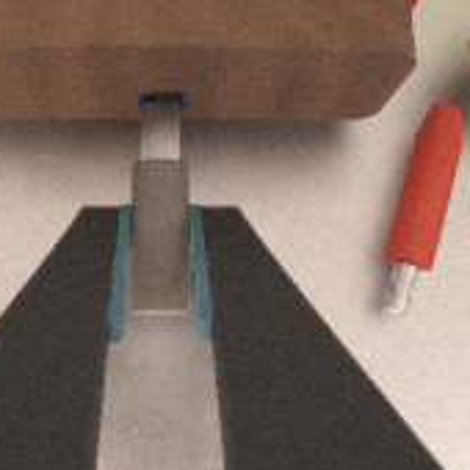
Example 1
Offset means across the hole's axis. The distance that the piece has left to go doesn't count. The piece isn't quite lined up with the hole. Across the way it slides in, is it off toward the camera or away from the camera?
away
